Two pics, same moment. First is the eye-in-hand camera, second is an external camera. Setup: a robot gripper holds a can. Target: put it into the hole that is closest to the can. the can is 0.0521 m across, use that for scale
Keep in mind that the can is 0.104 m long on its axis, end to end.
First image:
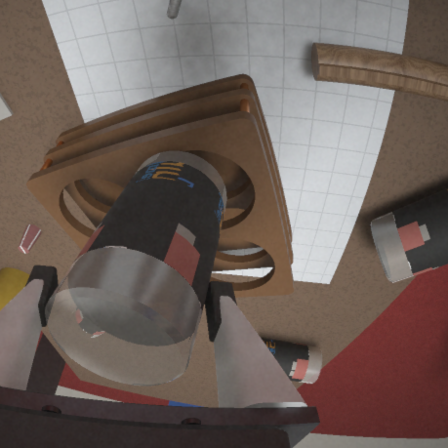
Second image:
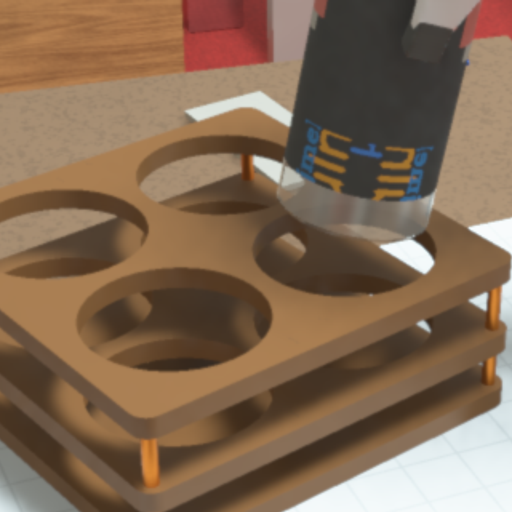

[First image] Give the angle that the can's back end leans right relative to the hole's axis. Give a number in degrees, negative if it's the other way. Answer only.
-5

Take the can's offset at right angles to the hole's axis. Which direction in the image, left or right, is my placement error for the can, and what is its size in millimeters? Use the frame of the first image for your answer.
Left, 11.8 mm

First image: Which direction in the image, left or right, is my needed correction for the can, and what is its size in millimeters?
Right, 11.8 mm

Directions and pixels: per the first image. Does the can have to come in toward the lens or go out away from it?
out

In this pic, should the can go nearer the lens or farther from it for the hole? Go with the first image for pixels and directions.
Farther

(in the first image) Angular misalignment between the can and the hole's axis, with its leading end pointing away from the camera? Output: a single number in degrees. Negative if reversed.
+12

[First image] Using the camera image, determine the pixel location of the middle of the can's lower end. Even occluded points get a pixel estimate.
[179, 193]

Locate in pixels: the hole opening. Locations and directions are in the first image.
[201, 194]

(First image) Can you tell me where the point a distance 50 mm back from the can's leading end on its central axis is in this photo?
[155, 248]

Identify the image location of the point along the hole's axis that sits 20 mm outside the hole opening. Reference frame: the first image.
[196, 219]

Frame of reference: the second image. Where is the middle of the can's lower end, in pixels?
[351, 212]

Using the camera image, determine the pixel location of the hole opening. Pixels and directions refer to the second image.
[344, 248]

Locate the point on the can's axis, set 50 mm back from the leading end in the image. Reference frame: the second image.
[382, 70]

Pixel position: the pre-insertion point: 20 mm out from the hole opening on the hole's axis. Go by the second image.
[345, 195]

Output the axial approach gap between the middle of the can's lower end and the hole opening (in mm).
7.2 mm

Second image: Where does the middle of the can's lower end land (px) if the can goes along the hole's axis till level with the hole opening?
[351, 230]

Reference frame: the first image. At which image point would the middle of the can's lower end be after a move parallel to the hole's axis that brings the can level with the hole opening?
[181, 184]

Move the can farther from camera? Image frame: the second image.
No

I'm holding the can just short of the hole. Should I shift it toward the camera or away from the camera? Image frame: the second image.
I should shift it toward the camera.
